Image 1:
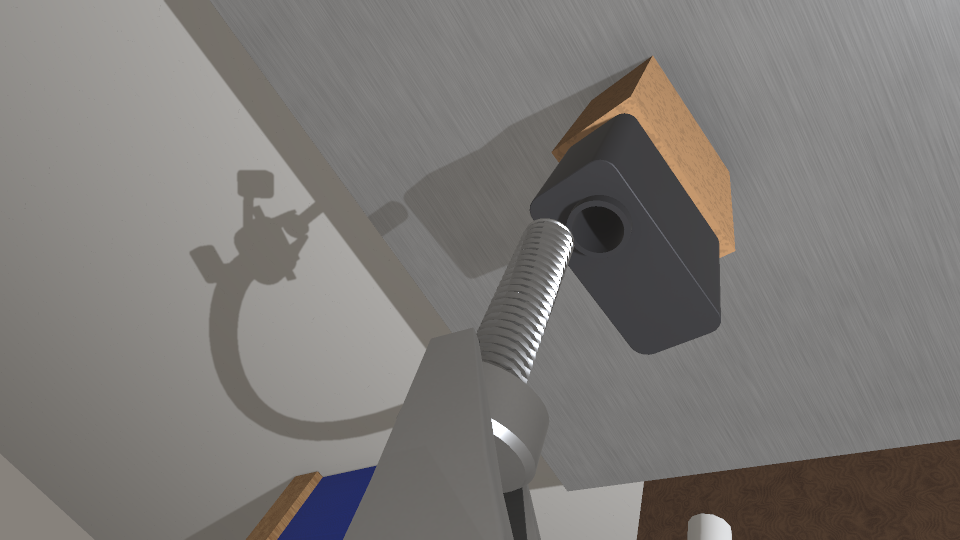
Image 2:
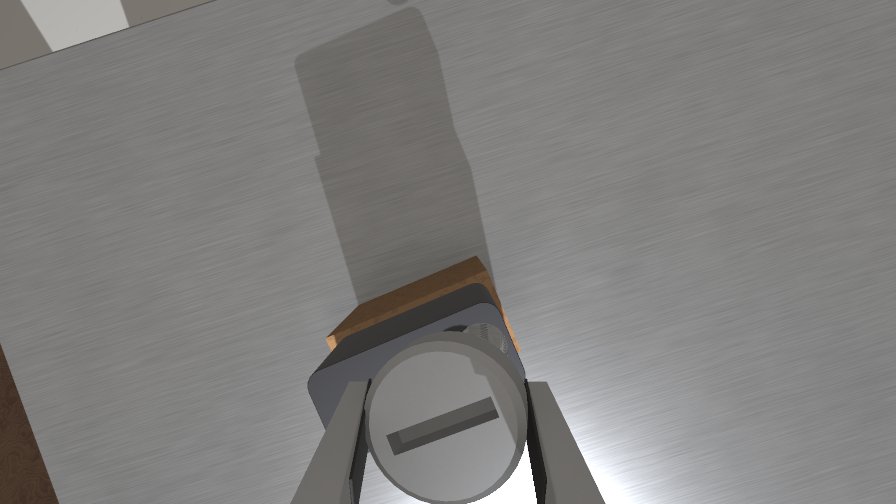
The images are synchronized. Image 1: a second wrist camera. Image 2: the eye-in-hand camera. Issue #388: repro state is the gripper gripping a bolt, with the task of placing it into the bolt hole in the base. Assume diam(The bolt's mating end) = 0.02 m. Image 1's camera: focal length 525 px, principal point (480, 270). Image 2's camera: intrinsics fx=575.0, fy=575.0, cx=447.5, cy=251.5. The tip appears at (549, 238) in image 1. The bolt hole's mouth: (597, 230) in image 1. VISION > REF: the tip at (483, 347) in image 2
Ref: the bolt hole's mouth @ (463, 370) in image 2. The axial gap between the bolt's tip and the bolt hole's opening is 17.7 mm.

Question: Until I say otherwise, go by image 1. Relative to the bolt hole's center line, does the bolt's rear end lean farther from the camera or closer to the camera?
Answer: Farther
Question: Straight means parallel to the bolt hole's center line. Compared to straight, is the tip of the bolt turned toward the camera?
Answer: Yes
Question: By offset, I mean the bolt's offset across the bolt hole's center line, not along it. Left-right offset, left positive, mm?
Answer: 15.4 mm
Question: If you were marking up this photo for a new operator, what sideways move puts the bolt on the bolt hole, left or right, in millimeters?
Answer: Right, 15.4 mm
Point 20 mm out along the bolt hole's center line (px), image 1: (588, 253)
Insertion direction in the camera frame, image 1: [0.35, -0.49, 0.80]
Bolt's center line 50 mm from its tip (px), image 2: (466, 379)
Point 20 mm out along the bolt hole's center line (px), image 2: (465, 385)
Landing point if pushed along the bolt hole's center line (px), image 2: (480, 337)
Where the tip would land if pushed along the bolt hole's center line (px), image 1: (560, 219)
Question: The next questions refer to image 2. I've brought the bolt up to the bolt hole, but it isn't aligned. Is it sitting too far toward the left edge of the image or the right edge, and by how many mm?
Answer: The right edge, 6.9 mm
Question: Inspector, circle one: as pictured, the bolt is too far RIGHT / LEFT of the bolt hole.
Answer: Right
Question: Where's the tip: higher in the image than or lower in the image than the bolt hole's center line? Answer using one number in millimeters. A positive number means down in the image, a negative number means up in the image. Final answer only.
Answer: -14.0
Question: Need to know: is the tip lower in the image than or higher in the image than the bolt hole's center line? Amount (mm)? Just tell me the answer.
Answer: Higher, 14.0 mm
